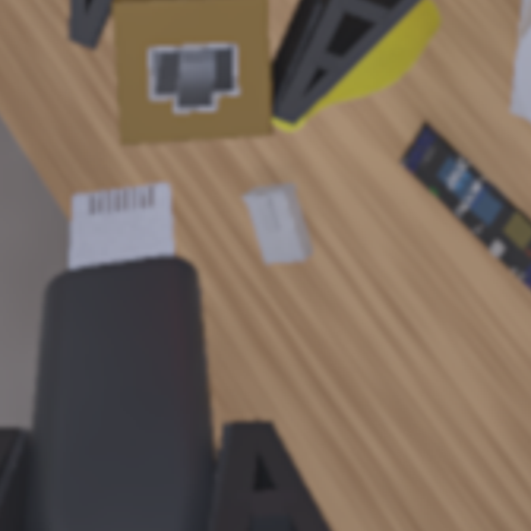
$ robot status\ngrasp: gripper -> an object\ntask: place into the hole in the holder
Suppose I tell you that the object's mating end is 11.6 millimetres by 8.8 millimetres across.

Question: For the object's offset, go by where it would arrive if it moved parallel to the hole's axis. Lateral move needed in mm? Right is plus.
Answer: 6.8 mm
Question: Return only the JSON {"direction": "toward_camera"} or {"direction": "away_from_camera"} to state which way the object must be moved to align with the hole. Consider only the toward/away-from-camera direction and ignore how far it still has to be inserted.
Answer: {"direction": "toward_camera"}
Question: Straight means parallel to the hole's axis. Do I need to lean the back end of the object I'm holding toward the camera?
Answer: Yes.
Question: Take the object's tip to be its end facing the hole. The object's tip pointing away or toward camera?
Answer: toward
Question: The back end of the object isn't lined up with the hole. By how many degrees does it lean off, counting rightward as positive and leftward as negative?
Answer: +7°
